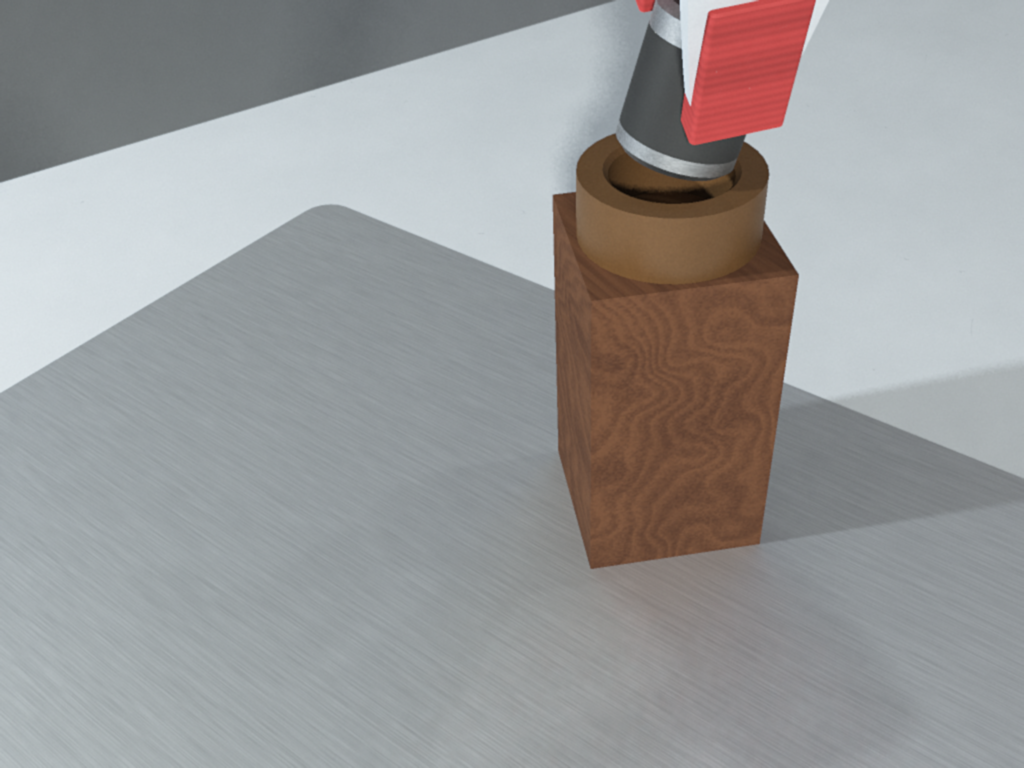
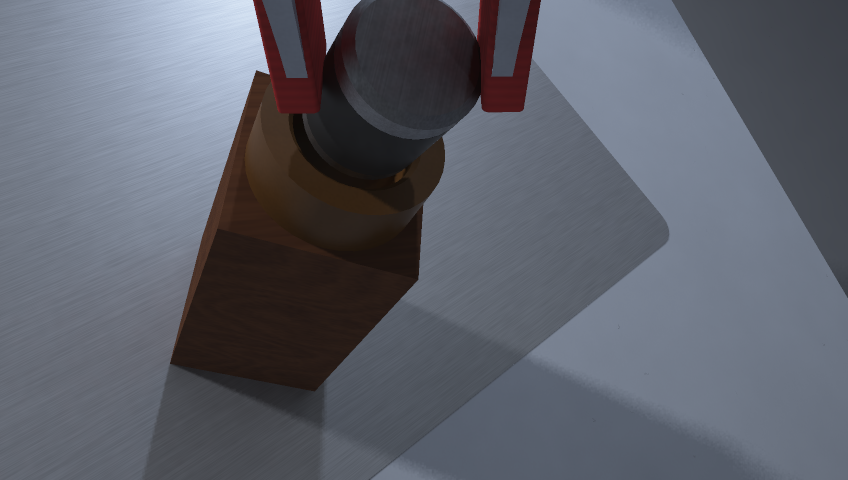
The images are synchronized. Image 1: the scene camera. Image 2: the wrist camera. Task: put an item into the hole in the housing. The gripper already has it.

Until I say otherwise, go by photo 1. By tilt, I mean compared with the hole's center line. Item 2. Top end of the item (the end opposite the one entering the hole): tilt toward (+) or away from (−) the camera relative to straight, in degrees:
-5°

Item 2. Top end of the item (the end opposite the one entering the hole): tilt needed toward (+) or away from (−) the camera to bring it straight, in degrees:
5°

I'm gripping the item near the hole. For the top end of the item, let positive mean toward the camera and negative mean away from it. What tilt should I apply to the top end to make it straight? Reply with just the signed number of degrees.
5

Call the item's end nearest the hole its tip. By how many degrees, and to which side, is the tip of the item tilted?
15° to the left
